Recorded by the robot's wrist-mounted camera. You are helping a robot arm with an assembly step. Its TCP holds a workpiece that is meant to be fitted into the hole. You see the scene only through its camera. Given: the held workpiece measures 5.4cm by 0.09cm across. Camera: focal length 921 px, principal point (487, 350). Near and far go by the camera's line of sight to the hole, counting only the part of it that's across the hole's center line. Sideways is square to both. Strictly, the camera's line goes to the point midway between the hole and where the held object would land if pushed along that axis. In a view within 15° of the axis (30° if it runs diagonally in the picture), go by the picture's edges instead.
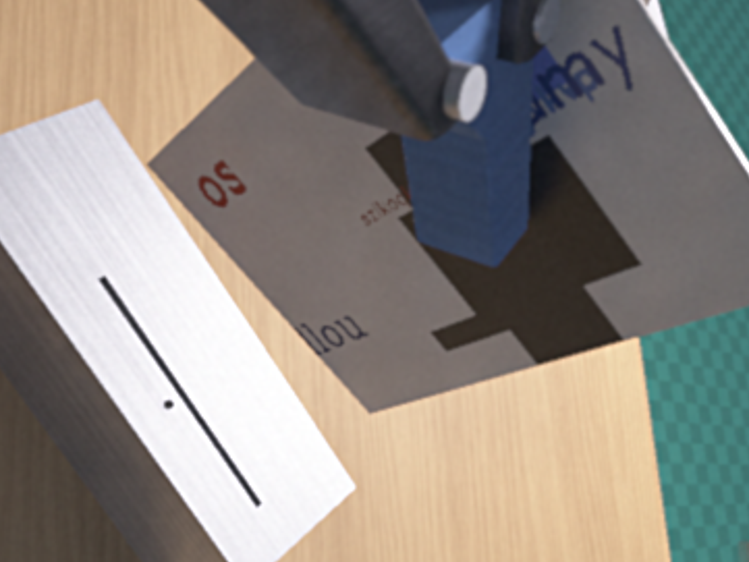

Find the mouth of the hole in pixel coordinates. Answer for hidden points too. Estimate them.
(182, 394)

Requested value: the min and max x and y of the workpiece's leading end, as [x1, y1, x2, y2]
[151, 168, 366, 408]

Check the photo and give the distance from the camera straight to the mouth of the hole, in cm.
19.3 cm

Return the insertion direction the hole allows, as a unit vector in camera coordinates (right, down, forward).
[-0.67, 0.24, 0.70]

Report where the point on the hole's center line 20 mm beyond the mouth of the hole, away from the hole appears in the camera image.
(231, 372)

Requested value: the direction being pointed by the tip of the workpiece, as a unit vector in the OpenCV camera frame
[-0.64, 0.21, 0.74]

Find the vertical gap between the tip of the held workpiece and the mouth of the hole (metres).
0.0429

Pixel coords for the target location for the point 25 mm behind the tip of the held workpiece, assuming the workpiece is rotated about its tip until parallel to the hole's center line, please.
(352, 246)

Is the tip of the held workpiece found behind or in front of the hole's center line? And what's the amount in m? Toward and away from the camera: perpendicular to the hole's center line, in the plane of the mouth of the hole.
0.0012 m in front

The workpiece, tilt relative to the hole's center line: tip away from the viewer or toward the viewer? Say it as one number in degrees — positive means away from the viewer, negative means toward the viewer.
+3.5

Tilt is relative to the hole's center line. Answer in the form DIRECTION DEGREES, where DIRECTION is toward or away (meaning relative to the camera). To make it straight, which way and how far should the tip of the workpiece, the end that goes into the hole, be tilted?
toward 3.5

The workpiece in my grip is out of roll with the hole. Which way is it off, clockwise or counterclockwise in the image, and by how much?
Counterclockwise, by 10.2°.

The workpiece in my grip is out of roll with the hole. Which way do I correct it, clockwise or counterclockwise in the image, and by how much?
Clockwise, by 10.2°.
